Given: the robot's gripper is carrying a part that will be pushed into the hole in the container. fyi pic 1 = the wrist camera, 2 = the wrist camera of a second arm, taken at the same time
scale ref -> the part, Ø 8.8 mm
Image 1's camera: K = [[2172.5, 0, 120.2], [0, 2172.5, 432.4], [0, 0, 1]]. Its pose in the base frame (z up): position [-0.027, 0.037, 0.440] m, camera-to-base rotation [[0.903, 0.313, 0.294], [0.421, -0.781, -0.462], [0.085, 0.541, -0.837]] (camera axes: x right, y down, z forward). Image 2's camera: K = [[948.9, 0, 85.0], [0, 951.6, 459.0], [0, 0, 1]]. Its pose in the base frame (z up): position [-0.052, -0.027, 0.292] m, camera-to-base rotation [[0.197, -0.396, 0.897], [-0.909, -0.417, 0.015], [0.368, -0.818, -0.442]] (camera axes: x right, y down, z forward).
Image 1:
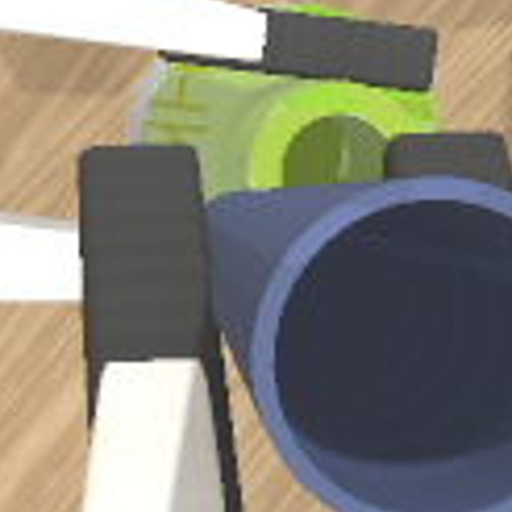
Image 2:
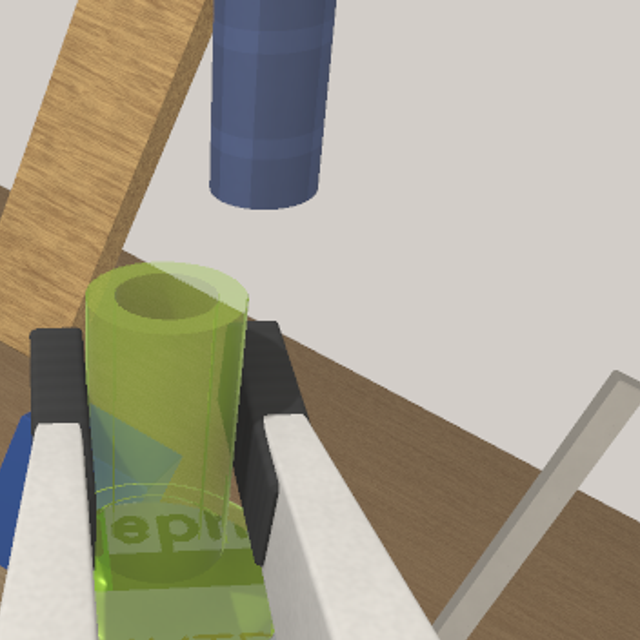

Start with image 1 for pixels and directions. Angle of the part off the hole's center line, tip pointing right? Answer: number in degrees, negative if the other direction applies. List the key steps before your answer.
Tip at (239, 244)
50 mm back along its center line: (270, 262)
If it were straight, that would be at (315, 312)
The difference has a component of 45.2 px left
At about 16.53 px/mm, that's 45.2 / 16.53 = 2.7 mm
Its tail end leans asin(2.7 / 50) = 3° that way, so its tip points right
Final answer: 3

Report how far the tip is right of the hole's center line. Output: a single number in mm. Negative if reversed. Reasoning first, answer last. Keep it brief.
Tip at (239, 244), hole at (338, 173)
Gap along the axis ≈ 14.1 mm
Pushed straight in, it lands at (225, 231)
Its miss has a component of 112.2 px left
Scale that way ≈ 11.15 px/mm
Offset = 112.2 / 11.15 = 10.1 mm
Final answer: -10.1

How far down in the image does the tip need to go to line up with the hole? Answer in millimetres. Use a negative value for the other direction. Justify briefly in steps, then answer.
Tip at (239, 244), hole at (338, 173)
Gap along the axis ≈ 14.1 mm
Pushed straight in, it lands at (225, 231)
Its miss has a component of 57.9 px down in the image
Scale that way ≈ 11.23 px/mm
Offset = 57.9 / 11.23 = 5.2 mm
Final answer: -5.2

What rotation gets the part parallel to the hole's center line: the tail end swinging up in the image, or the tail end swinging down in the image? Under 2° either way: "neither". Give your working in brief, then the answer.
Tip at (239, 244)
50 mm back along its center line: (270, 262)
If it were straight, that would be at (315, 312)
The difference has a component of 49.7 px up in the image
At about 16.54 px/mm, that's 49.7 / 16.54 = 3.0 mm
Its tail end leans asin(3.0 / 50) = 3° that way, so its tip points down in the image
Final answer: Down
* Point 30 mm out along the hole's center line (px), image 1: (392, 192)
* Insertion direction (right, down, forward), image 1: [-0.04, -0.17, 0.99]
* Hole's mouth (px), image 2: (166, 295)
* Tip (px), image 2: (263, 186)
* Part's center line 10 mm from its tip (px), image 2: (270, 60)
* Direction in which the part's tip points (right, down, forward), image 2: [0.06, 0.77, 0.63]
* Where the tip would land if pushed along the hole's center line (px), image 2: (248, 338)

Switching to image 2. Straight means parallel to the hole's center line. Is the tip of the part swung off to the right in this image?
Yes.

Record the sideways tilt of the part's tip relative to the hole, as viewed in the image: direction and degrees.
Right, 2°
